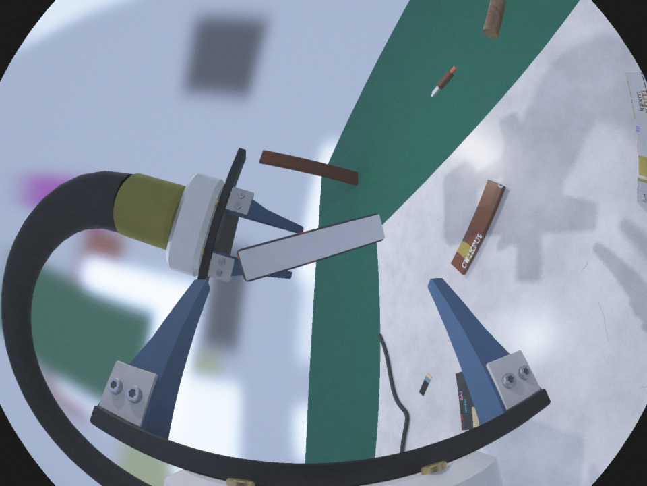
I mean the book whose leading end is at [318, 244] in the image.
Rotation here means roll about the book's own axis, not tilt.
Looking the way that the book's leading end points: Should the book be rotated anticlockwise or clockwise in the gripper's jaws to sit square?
anticlockwise
